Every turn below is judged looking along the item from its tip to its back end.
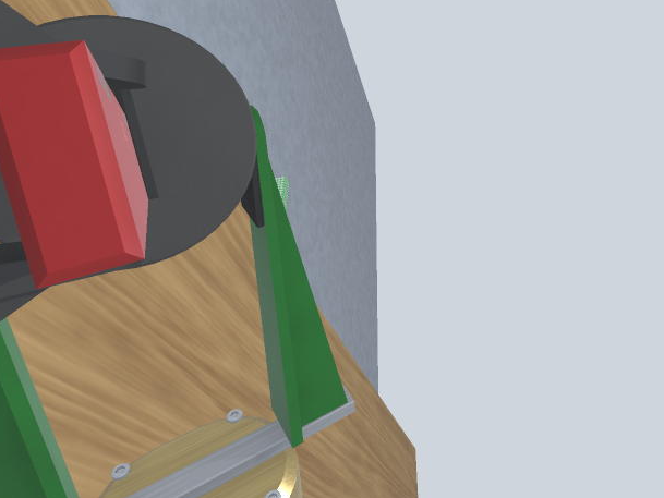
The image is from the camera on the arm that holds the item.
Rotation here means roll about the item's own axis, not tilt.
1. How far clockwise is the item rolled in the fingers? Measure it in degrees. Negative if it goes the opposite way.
+13.6
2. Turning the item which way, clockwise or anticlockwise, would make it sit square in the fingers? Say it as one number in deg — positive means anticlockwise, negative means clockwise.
+13.6
